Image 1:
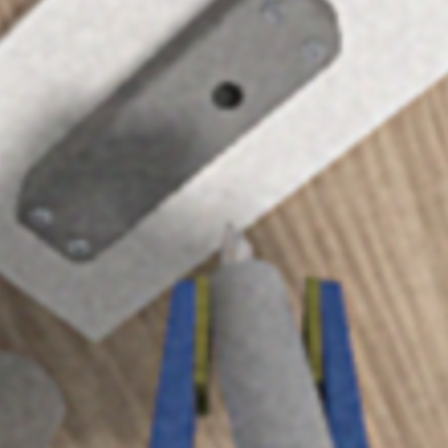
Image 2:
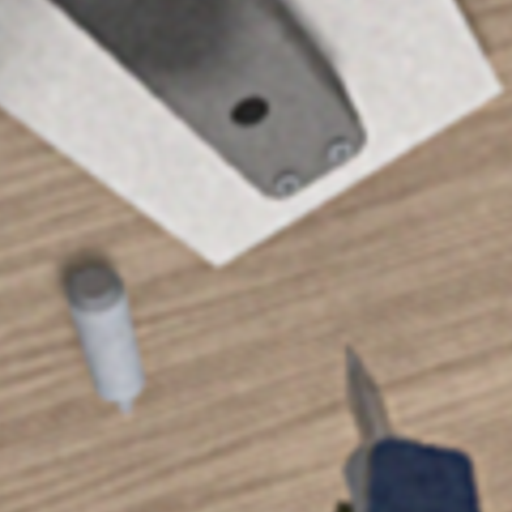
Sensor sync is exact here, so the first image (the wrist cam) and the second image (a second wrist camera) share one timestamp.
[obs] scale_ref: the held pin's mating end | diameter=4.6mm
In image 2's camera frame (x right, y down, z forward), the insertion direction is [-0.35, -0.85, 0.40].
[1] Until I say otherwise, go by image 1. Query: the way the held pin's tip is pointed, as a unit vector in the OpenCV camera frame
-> [-0.15, -0.59, 0.79]

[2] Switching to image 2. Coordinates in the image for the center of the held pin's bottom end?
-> [347, 345]

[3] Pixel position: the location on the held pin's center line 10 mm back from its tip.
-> [369, 414]

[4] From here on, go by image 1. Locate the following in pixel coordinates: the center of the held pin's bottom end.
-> [228, 223]

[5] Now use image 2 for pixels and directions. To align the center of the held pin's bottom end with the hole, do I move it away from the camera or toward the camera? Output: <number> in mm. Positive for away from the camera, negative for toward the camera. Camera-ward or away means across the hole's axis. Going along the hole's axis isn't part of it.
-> -1.0

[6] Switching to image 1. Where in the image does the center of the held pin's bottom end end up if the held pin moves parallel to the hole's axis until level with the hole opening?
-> [231, 93]

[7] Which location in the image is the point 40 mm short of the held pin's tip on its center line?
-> [275, 415]

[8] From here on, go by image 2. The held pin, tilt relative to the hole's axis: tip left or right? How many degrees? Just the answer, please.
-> Right, 4 degrees

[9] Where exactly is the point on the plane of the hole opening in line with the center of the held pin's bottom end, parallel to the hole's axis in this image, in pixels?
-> [253, 115]

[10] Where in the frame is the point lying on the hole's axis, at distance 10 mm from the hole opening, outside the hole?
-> [270, 162]

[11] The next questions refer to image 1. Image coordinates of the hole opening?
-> [227, 96]

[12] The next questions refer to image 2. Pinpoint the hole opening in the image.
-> [250, 111]

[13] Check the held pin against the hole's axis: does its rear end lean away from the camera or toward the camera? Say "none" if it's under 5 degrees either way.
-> Away

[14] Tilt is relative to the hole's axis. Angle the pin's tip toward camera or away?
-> away
